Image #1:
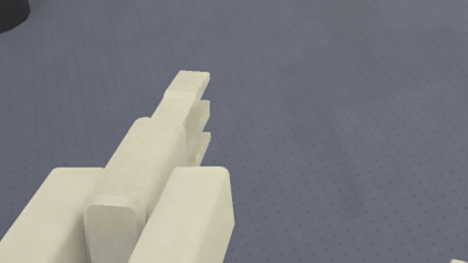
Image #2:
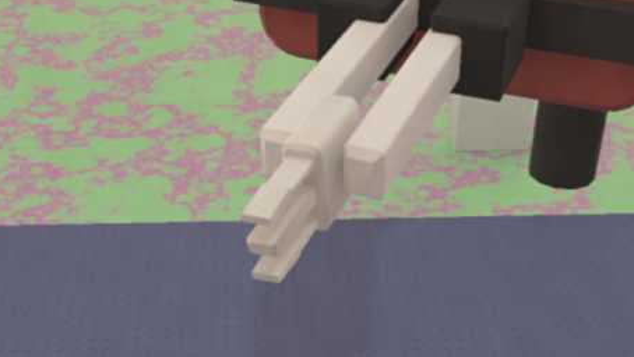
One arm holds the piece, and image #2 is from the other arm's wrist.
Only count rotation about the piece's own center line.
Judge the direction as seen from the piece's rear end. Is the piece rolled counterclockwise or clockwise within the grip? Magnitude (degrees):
clockwise, 5 degrees
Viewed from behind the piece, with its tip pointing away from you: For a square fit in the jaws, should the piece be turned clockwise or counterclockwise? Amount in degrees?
counterclockwise, 5 degrees
